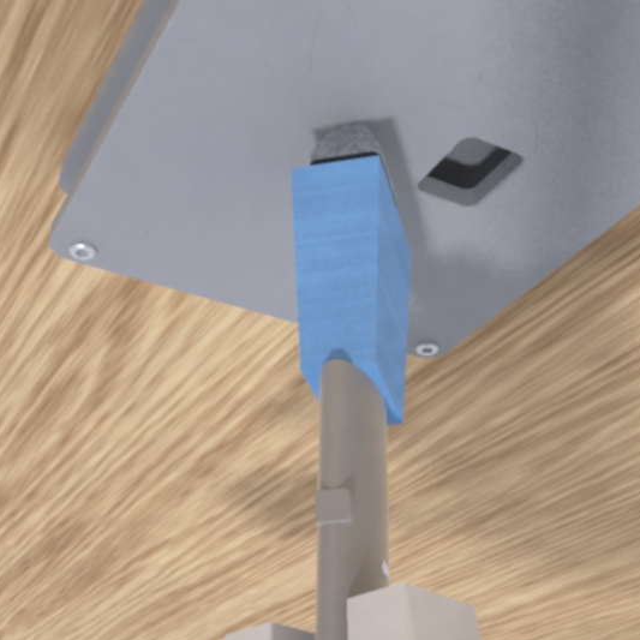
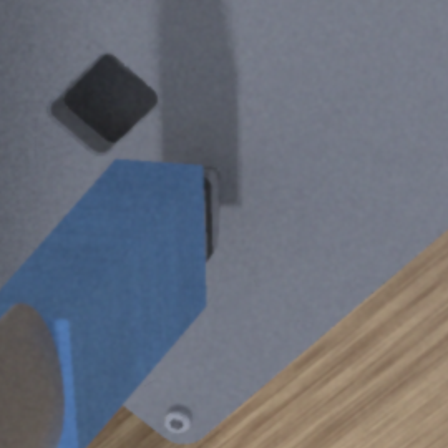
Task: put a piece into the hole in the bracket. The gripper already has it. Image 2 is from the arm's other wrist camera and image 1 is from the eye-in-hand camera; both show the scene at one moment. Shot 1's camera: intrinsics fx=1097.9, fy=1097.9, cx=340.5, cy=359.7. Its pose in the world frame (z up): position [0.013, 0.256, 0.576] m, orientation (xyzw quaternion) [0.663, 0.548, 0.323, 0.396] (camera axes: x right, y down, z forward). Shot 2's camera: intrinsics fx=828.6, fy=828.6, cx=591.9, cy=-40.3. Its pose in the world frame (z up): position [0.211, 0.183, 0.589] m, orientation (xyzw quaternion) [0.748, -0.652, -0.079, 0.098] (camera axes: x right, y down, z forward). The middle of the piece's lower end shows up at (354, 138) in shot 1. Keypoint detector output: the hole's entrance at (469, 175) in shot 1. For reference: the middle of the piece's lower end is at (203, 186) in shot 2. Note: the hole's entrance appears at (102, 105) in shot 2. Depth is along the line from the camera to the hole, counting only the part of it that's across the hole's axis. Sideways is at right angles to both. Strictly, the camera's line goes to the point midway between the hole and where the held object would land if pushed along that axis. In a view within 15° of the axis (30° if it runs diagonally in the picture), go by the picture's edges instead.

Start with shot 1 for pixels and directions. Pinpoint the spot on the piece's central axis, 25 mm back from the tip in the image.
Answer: (354, 282)
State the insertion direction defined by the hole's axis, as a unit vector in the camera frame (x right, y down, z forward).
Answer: [0.01, -0.88, 0.48]
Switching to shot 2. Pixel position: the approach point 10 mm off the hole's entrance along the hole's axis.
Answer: (63, 134)
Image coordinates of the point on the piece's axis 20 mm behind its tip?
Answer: (137, 262)
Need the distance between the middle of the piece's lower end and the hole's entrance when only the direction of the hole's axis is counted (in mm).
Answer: 0.1
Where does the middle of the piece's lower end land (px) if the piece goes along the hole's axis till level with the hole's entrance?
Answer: (204, 186)
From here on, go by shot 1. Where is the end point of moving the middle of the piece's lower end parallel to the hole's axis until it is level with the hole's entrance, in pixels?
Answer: (354, 137)
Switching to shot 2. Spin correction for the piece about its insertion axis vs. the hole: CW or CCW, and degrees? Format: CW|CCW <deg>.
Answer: CW 42
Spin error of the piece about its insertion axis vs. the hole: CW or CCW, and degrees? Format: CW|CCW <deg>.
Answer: CCW 42
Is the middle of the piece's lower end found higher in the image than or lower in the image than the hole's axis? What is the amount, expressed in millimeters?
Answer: 19.7 mm lower
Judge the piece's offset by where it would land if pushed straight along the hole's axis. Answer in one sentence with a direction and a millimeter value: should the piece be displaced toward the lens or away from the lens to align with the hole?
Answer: It should be displaced 1.1 mm away from the lens.
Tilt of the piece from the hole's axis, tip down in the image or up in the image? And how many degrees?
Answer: 0°
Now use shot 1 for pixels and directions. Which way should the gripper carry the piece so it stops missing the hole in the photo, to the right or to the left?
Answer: It should carry it to the right.
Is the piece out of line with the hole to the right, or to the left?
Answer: left
